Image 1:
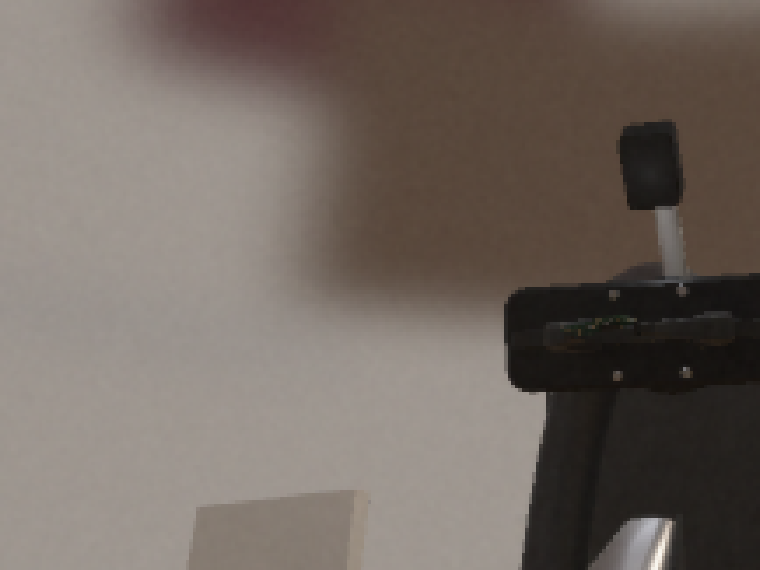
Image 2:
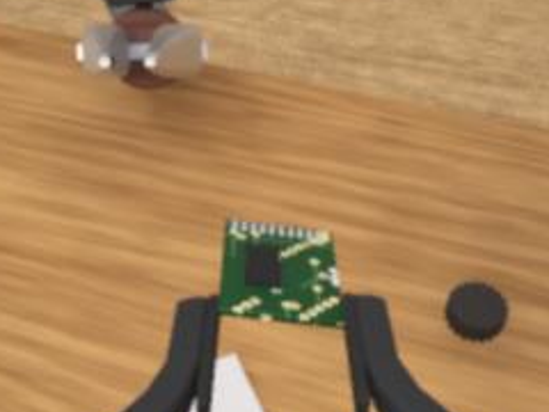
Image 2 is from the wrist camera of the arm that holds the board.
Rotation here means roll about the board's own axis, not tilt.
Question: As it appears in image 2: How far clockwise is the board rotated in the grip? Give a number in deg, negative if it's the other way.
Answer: 10
